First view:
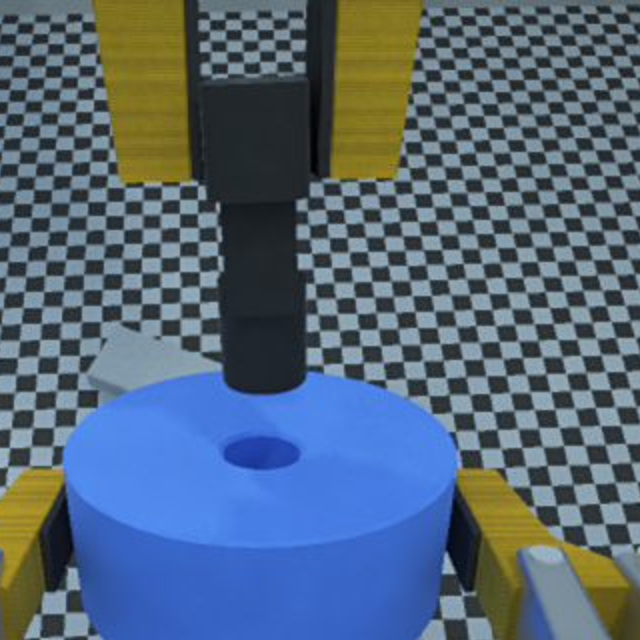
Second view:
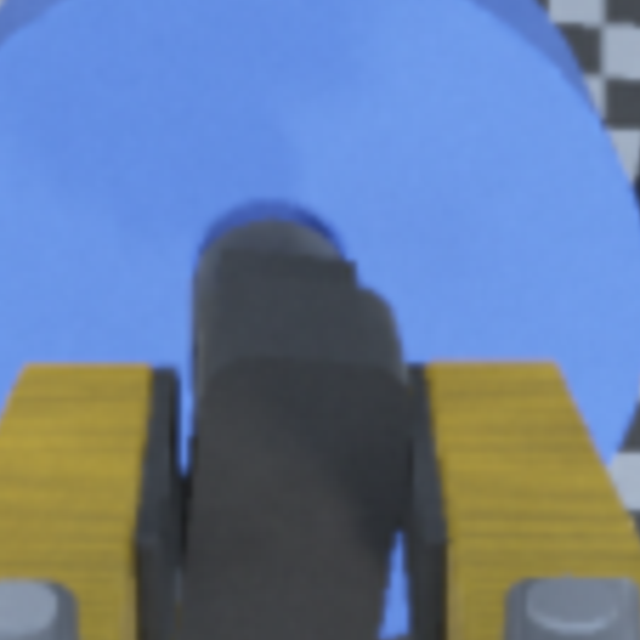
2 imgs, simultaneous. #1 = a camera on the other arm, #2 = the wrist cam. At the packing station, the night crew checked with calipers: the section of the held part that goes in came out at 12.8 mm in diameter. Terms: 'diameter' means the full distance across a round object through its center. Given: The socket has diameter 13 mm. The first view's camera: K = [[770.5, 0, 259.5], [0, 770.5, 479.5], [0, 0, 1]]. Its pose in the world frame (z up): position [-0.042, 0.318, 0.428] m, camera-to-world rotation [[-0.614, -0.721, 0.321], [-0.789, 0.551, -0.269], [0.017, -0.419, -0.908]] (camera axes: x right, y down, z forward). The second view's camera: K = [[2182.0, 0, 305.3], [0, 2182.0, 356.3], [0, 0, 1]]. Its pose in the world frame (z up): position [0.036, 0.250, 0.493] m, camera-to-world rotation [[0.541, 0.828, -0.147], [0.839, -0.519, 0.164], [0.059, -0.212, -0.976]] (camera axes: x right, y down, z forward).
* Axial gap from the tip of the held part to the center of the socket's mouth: 14.0 mm
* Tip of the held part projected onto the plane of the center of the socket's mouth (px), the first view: (264, 461)

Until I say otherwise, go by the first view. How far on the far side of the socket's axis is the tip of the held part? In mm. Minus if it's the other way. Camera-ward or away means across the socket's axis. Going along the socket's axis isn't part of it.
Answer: -4.4

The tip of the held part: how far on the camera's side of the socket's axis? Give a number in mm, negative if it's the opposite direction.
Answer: 4.4
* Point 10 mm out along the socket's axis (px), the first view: (261, 392)
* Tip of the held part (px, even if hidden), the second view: (270, 292)
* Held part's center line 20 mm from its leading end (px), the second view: (279, 401)
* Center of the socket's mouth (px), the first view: (261, 449)
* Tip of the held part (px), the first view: (265, 379)
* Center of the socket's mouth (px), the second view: (270, 278)

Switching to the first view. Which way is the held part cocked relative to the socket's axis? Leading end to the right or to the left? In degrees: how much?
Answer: 2 degrees right
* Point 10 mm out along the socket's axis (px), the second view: (270, 324)
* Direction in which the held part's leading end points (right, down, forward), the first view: [0.04, 0.87, 0.49]
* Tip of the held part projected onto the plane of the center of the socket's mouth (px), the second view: (271, 229)
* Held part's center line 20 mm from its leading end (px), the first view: (260, 244)
